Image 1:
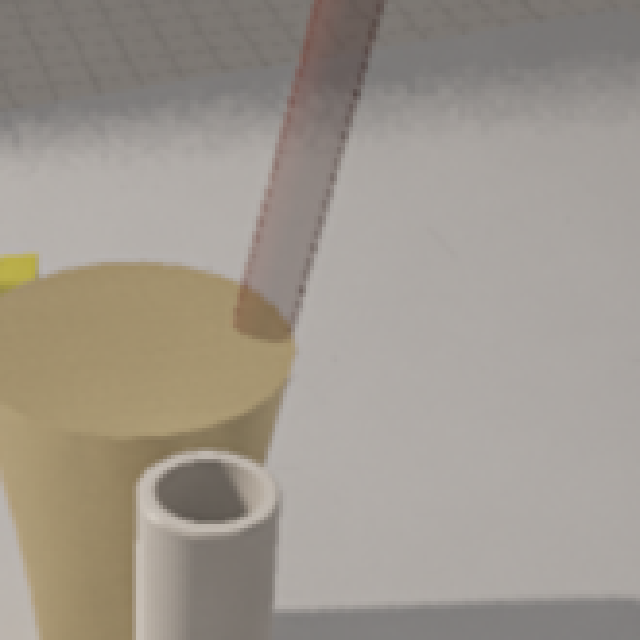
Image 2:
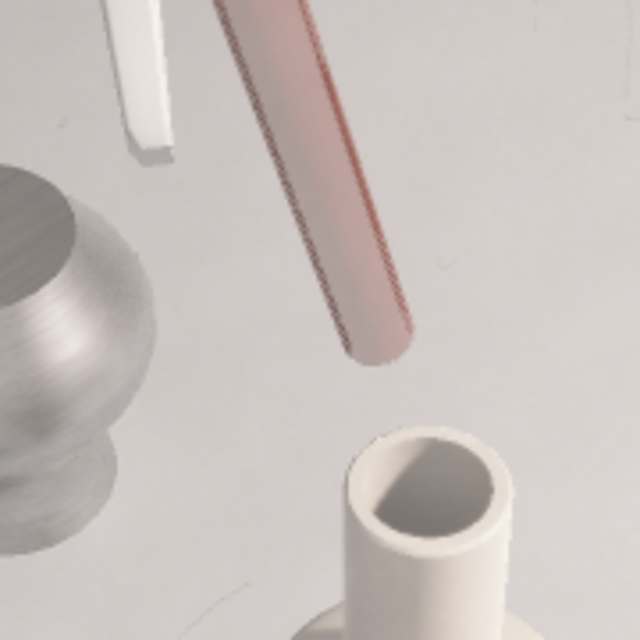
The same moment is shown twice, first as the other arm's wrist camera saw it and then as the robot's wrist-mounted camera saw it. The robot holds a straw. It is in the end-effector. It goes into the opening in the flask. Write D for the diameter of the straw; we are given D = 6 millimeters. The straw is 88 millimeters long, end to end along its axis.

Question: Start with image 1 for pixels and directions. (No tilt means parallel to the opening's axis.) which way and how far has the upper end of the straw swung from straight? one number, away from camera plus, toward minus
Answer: +10°

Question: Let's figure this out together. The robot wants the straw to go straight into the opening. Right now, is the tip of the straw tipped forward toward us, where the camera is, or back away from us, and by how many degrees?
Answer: Forward toward us, 10 degrees.

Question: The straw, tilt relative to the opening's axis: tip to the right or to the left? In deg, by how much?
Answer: Left, 11 degrees
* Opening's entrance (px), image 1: (208, 491)
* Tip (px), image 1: (262, 329)
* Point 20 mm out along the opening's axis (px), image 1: (214, 324)
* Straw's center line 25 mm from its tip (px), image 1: (330, 74)
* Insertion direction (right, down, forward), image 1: [0.03, 0.79, 0.61]
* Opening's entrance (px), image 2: (427, 487)
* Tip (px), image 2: (378, 335)
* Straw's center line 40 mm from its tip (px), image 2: (267, 23)
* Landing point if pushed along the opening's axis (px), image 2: (375, 486)
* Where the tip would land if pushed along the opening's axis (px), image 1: (253, 493)
